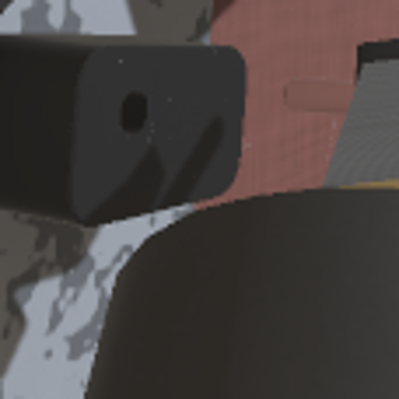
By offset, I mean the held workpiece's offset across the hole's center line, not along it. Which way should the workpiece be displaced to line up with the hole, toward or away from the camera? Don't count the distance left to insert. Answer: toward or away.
toward
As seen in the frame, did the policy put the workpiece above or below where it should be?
Above
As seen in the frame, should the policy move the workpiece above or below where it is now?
Below
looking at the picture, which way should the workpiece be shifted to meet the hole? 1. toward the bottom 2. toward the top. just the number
1
